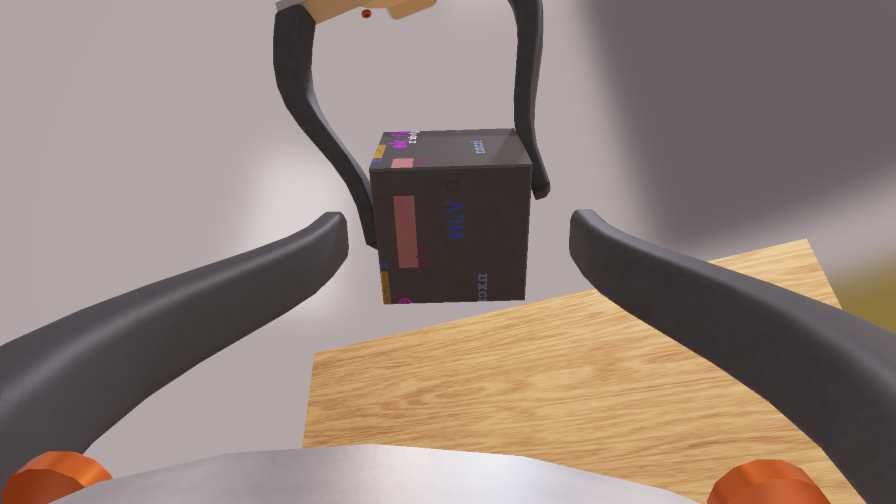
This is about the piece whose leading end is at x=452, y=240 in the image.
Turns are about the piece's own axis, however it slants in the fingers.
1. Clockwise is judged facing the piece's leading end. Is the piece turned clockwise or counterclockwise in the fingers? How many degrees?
18 degrees clockwise

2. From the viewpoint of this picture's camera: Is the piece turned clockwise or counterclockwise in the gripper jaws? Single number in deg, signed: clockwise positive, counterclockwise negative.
18

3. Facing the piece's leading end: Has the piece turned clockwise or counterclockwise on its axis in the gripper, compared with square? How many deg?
18 degrees clockwise

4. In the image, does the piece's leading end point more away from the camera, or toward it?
Toward
